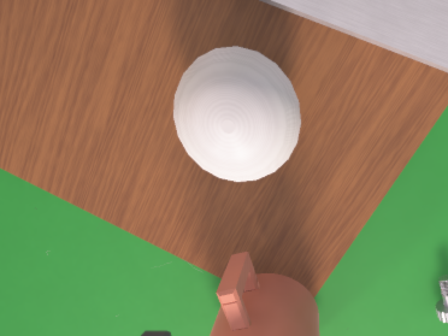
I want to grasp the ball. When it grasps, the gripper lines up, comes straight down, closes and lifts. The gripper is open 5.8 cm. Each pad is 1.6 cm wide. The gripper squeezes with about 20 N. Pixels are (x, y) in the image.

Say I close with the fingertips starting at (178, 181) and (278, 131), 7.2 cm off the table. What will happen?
The fingers miss it, and close on air.
